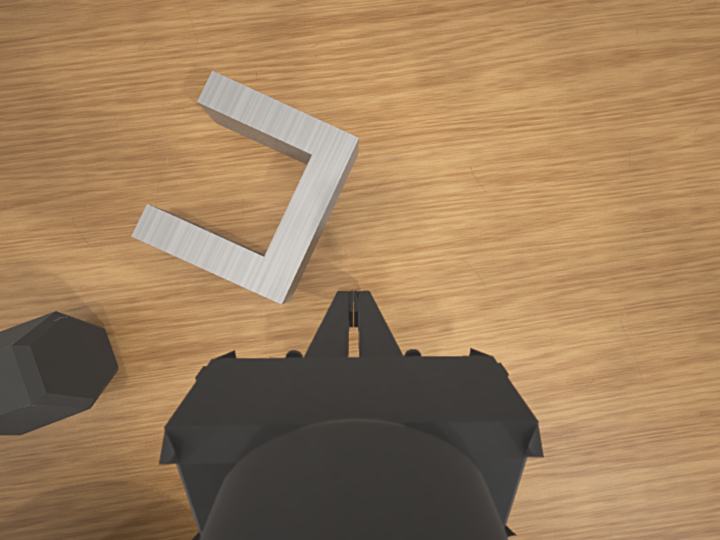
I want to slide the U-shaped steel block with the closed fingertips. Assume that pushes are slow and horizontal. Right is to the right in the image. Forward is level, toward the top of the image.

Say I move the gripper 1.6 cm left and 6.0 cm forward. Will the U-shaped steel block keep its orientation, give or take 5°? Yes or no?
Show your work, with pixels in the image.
The push goes from (353, 298) to (322, 180).
In the image, it goes mostly up.
The center of mass is at (267, 198). Projected to the push's height, it's at (270, 201).
The push's line passes right of the center of mass.
Pushing up, right of the center of mass, turns it counterclockwise.
Answer: No

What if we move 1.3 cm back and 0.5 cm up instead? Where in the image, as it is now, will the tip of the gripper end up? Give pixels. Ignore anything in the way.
(353, 325)

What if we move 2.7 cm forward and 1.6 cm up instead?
(353, 239)

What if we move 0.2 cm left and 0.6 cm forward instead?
(349, 285)
